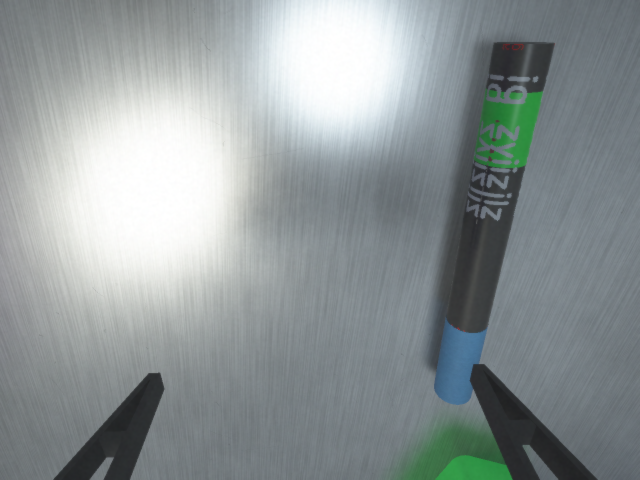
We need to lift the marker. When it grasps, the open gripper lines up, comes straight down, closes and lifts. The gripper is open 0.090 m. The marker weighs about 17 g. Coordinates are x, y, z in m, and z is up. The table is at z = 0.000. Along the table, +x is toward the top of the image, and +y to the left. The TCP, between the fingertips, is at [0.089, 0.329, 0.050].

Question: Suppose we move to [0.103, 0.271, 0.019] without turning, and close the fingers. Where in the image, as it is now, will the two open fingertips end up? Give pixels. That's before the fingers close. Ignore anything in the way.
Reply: [354, 278] and [613, 271]

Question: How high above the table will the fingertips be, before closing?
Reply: 0.019 m

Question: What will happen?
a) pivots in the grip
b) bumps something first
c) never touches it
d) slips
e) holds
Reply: c
